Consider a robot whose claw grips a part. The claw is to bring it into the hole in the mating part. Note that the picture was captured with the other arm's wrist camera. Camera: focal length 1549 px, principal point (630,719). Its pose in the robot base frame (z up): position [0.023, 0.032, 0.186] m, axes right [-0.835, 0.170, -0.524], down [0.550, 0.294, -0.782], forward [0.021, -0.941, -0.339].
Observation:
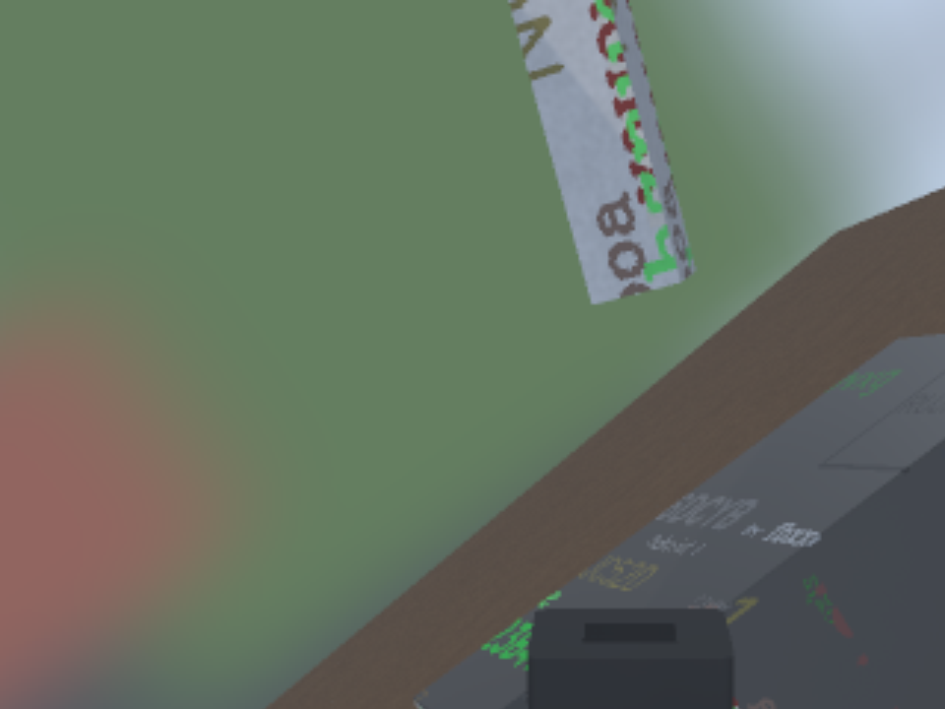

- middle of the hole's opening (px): (630,632)
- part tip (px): (644,288)
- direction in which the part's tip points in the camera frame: [0.26, 0.90, 0.35]
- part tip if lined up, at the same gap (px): (630,284)
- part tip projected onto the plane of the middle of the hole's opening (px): (643,646)
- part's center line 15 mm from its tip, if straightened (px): (645,93)
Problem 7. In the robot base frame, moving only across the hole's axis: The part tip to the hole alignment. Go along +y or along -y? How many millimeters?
4.5 mm -y
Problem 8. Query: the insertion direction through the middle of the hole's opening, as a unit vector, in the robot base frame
[0.53, -0.03, -0.85]
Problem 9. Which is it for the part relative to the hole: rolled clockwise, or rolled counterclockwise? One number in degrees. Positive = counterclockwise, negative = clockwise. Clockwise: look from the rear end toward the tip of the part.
-16
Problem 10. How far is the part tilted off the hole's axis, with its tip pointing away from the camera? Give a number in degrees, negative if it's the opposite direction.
2
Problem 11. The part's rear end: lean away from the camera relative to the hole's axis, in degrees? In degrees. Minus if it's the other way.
-2
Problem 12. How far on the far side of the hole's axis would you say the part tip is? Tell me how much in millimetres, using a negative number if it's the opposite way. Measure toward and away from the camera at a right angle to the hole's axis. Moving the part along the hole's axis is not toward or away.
-4.4
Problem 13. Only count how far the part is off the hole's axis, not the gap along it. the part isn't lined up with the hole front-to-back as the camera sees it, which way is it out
forward, toward the camera
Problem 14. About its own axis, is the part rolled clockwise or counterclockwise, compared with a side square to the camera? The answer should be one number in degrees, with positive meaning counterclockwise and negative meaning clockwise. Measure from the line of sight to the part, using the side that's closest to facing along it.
-16
